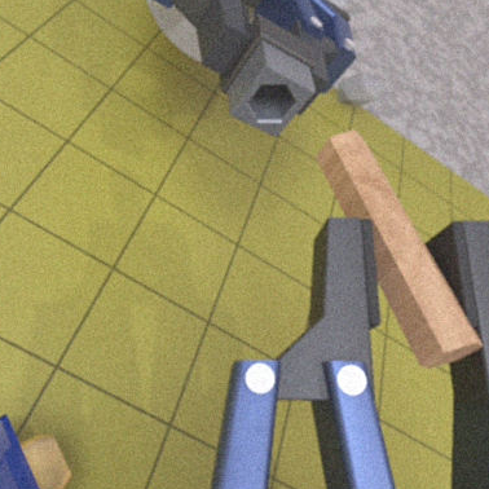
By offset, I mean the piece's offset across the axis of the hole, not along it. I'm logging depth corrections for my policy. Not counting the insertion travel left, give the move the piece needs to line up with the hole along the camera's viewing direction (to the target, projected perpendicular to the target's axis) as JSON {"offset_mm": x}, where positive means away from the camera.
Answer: {"offset_mm": 2.7}
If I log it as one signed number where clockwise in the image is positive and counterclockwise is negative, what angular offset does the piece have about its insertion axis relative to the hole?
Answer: -8.7°
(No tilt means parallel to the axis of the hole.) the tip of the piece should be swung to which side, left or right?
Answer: right
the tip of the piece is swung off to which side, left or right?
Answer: left
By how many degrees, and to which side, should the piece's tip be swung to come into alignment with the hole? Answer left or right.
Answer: 10.3 degrees, right
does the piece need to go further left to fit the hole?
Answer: yes
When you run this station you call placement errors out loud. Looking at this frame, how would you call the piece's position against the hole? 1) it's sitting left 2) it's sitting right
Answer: 2
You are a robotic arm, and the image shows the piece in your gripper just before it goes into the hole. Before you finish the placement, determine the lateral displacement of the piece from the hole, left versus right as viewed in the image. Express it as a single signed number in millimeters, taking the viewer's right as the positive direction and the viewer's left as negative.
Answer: +13.5 mm
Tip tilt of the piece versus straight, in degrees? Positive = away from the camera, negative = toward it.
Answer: -11.8°
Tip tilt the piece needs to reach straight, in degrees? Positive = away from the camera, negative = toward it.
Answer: +11.8°
